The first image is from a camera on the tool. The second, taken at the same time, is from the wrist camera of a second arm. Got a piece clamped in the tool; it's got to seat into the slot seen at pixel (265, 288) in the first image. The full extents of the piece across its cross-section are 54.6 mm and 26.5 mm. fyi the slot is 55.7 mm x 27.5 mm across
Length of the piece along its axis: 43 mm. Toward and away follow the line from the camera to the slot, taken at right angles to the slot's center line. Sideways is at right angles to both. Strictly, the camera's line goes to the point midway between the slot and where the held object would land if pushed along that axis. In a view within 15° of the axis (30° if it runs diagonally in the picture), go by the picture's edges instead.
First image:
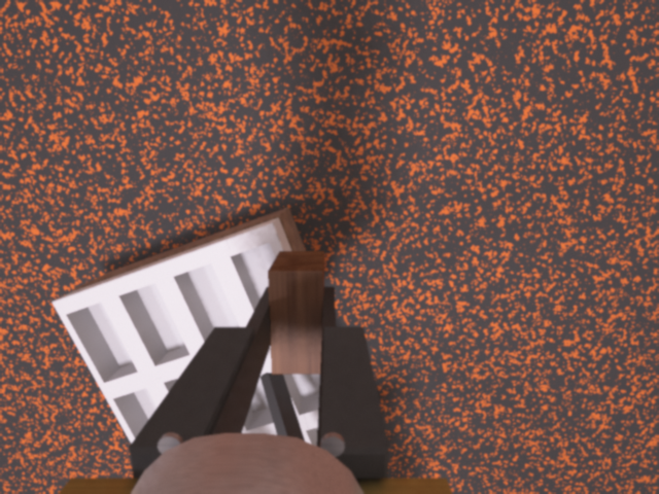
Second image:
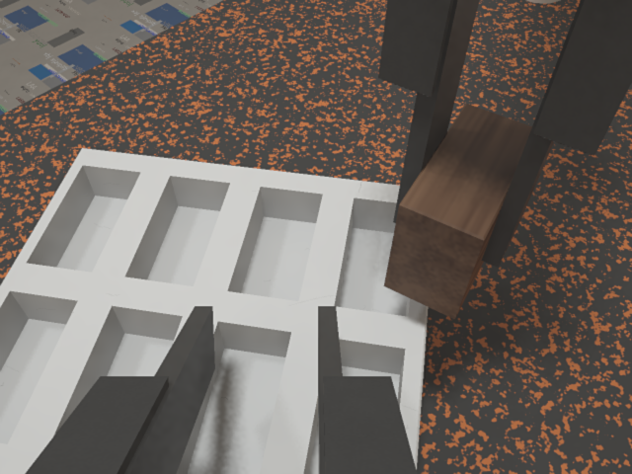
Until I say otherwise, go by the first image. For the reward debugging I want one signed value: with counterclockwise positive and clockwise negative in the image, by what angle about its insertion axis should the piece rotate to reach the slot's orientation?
20°

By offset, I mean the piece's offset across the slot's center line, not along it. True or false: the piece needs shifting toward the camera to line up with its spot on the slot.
False

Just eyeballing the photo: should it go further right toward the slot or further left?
It should go further left.

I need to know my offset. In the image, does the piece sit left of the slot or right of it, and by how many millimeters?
Right of it, 23 mm
